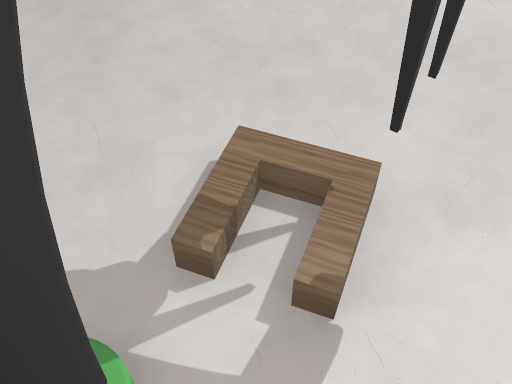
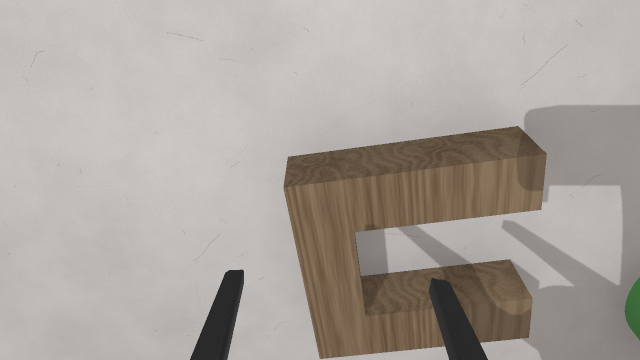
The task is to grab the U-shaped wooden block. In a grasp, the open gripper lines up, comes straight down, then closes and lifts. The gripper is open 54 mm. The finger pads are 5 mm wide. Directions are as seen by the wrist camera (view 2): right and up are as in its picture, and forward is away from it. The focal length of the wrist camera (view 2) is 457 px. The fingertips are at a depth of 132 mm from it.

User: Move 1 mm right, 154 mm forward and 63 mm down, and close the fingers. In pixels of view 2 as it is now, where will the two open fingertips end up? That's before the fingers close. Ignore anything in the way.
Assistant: (286, 325) and (372, 329)

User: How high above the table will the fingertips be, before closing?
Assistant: 8 mm

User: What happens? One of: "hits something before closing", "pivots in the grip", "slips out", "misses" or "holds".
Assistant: slips out

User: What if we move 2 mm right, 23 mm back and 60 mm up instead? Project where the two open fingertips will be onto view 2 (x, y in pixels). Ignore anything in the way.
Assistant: (235, 42) and (459, 55)

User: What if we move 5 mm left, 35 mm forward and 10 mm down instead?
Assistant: (246, 282) and (393, 289)

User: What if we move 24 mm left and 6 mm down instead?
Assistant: (162, 298) and (348, 306)

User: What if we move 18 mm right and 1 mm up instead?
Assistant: (306, 271) and (492, 280)
